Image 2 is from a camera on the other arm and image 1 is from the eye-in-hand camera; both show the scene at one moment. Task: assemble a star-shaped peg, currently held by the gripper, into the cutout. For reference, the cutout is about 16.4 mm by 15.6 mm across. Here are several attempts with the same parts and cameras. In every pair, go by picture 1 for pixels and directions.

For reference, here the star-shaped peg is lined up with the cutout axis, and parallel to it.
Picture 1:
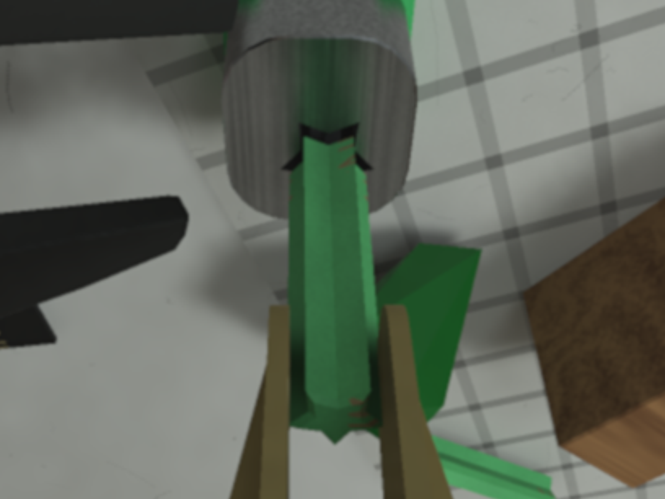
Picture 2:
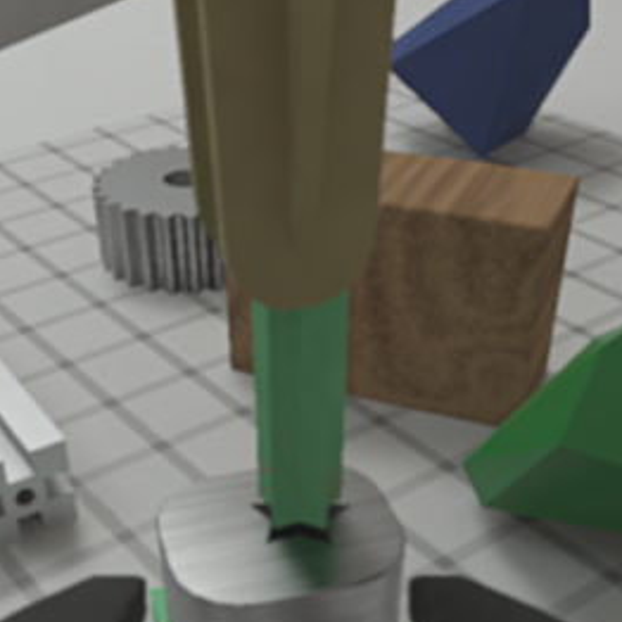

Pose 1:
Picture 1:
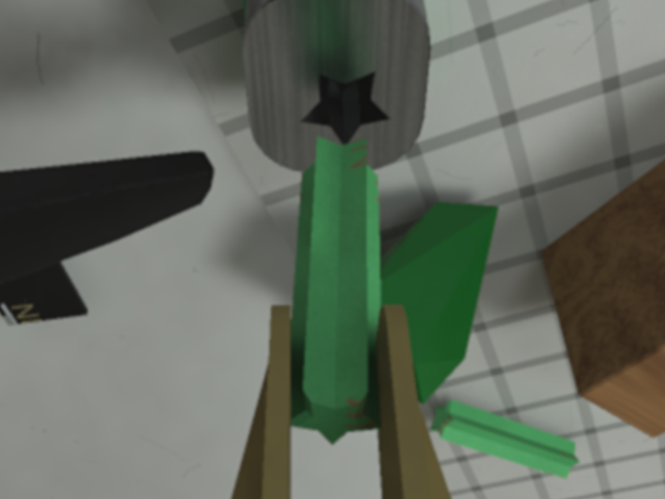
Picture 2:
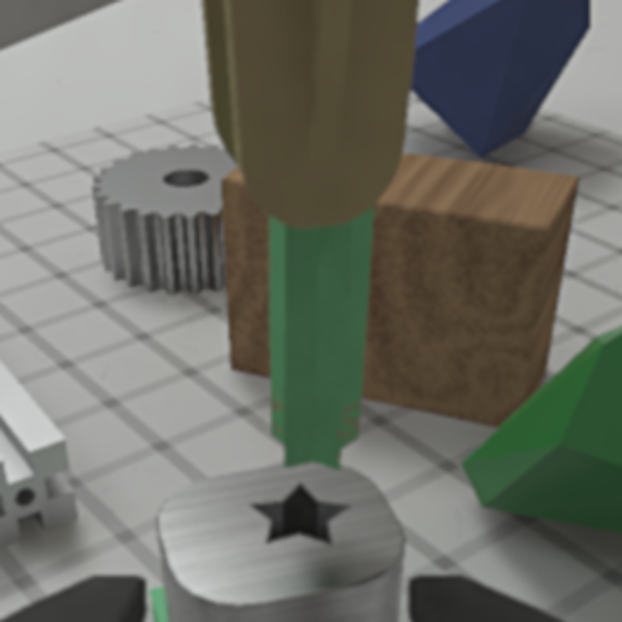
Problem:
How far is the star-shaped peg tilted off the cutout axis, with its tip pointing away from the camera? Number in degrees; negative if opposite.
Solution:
0

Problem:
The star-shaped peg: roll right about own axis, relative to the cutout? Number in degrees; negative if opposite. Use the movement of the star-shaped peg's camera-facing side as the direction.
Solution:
2

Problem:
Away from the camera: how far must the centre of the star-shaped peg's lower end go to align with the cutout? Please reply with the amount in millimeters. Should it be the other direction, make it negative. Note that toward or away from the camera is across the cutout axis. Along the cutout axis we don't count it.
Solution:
-1.7

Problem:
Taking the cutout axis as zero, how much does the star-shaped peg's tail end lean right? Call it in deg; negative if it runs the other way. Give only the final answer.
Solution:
-3
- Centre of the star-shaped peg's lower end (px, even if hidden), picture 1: (340, 161)

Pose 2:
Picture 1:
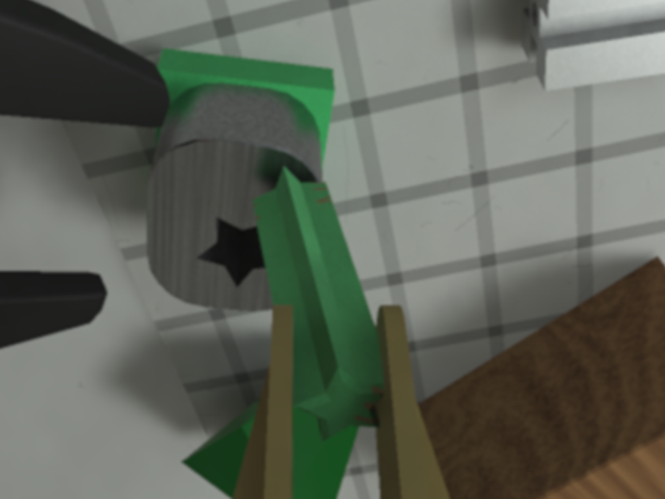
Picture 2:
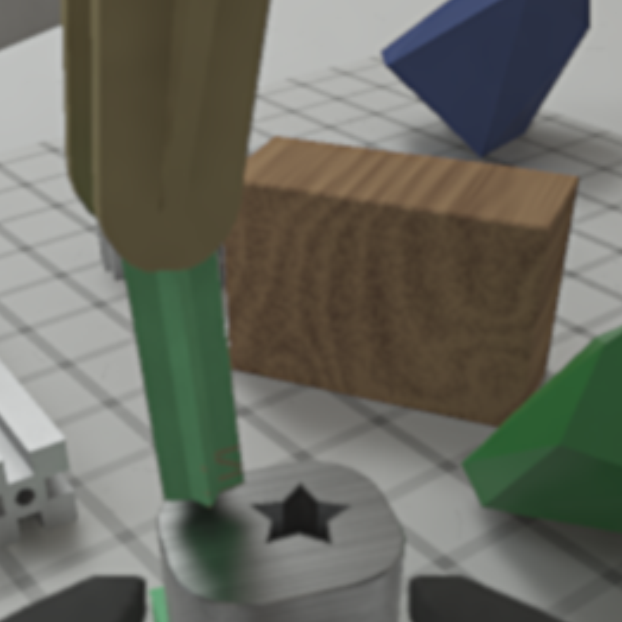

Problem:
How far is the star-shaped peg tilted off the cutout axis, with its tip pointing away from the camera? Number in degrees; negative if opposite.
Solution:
2

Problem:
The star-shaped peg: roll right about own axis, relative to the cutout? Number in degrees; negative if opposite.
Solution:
19

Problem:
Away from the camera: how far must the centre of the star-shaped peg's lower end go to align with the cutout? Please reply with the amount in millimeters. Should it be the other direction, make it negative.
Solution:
13.0

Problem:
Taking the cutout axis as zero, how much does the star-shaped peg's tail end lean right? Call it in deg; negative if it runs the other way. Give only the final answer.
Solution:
7
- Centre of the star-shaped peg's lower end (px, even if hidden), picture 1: (290, 198)
